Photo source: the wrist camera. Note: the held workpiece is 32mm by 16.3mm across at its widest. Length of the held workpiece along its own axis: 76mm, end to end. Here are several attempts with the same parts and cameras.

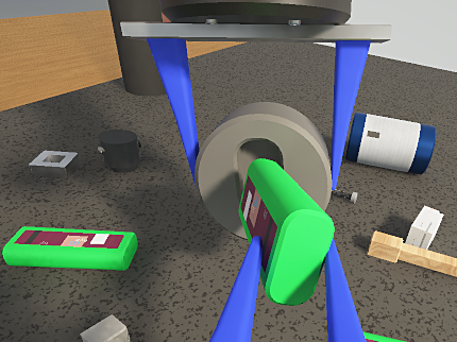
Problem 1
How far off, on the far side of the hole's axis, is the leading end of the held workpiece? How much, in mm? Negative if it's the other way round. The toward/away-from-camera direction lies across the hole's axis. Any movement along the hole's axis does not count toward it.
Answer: 1
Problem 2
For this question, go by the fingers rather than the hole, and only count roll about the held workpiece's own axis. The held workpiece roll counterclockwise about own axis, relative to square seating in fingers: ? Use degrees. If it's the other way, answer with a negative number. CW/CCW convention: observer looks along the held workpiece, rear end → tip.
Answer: -17
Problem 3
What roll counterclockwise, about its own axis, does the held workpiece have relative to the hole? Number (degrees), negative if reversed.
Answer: -18
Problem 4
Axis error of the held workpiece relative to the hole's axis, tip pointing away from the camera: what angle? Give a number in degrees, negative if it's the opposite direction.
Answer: 12

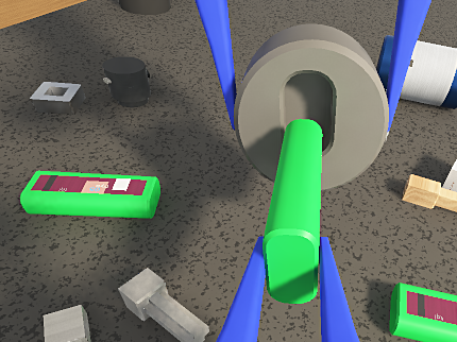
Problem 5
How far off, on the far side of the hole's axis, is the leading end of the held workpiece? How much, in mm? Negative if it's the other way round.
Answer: 13
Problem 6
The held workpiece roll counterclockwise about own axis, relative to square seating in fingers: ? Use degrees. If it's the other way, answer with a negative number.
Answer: 0
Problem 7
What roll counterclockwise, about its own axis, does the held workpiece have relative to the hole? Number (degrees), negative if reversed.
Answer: 0
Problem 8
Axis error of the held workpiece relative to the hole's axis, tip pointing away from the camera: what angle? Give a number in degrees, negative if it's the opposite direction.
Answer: 0

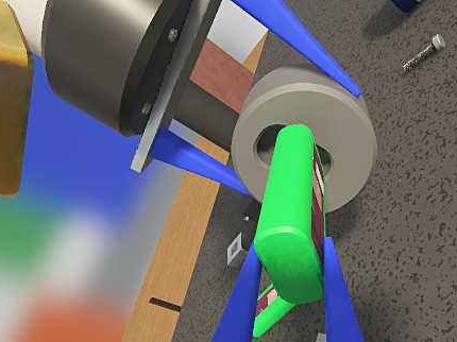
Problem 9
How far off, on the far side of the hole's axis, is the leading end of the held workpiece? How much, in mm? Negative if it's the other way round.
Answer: -5
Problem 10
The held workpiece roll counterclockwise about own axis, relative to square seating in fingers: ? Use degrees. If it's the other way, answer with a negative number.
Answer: 17
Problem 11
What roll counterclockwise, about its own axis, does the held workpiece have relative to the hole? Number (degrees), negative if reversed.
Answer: -40
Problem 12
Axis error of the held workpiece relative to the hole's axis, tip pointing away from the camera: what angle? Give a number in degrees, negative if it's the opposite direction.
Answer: 2

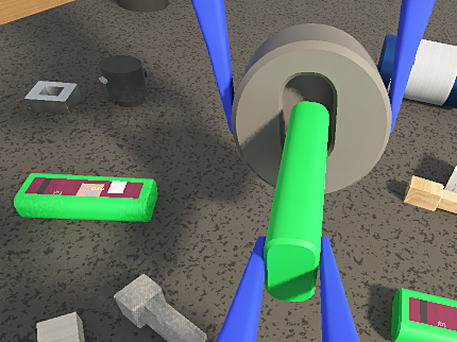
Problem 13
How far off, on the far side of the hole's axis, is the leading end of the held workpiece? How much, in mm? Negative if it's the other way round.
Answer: 5
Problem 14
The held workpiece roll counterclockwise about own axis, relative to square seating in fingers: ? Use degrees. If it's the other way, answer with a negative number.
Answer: -4
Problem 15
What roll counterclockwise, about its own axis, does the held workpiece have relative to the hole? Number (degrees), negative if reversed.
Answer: -4
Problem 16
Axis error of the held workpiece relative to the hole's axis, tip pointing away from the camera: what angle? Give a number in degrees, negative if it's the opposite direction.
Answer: -7
